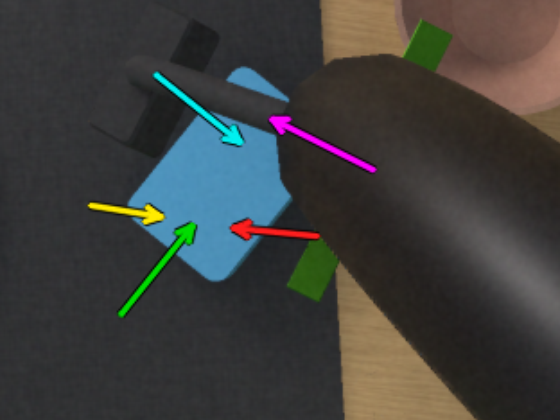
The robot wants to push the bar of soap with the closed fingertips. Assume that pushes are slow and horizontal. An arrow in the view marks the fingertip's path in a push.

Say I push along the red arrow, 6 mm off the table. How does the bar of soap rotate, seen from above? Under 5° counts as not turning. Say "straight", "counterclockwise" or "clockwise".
clockwise

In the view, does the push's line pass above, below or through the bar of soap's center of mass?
Below it

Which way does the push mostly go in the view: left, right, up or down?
left

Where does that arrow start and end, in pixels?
From (317, 236) to (234, 228)
